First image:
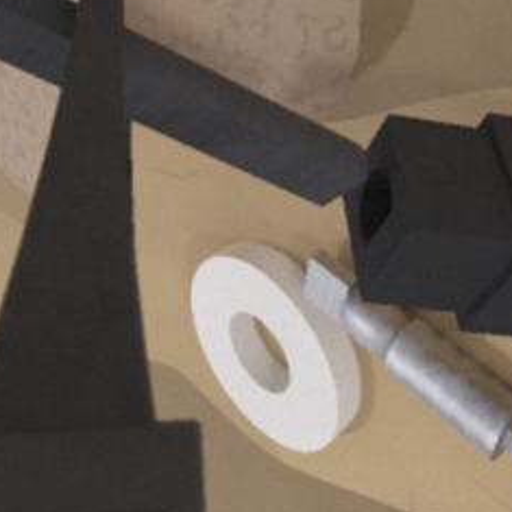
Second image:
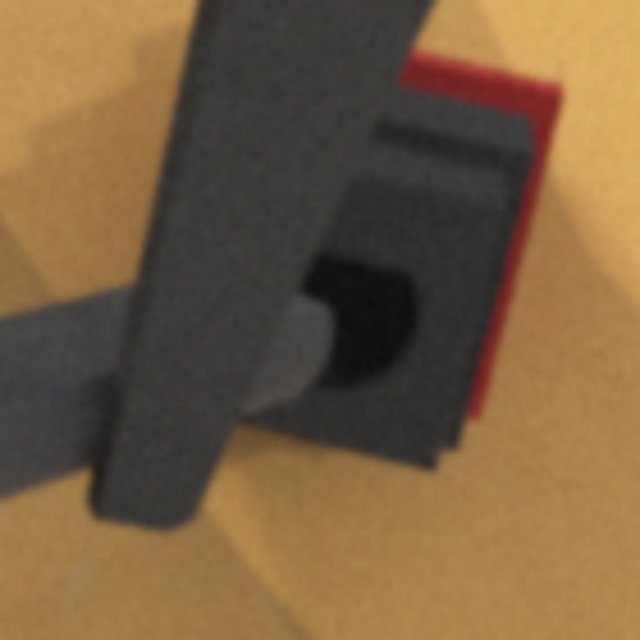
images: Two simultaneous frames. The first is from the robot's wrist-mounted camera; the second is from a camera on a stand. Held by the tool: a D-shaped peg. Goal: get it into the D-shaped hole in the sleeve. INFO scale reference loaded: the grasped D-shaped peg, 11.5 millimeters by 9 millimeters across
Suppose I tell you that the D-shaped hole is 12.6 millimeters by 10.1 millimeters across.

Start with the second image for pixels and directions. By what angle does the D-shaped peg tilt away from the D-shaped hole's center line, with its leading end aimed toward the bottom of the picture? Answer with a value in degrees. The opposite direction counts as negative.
+2

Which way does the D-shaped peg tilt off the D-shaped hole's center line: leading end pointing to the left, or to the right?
Right

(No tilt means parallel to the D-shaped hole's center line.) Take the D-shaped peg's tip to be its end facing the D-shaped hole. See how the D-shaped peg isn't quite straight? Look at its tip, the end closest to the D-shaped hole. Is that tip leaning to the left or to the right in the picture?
Right

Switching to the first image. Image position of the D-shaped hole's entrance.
(373, 206)

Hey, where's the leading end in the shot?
(344, 177)

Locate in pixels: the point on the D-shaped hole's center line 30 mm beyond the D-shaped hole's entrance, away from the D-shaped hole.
(192, 181)

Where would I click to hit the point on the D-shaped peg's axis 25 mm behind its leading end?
(215, 116)

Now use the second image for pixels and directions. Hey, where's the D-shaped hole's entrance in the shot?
(333, 308)

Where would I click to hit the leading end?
(264, 324)

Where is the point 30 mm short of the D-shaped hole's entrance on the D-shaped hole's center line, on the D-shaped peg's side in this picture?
(313, 389)

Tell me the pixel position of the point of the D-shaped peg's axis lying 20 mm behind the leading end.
(145, 360)

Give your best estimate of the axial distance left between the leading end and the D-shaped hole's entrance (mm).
6.7

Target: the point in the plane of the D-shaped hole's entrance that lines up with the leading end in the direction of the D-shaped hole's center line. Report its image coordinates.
(270, 307)

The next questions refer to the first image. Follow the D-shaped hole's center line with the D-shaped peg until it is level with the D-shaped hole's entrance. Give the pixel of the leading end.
(383, 183)

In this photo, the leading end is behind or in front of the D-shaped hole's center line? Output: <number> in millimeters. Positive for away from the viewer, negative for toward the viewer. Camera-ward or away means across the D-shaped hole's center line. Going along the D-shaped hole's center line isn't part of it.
-3.1

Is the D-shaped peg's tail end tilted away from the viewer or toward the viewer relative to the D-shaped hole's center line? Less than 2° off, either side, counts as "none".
Toward

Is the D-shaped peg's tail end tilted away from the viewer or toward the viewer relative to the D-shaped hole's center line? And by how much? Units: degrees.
15° toward
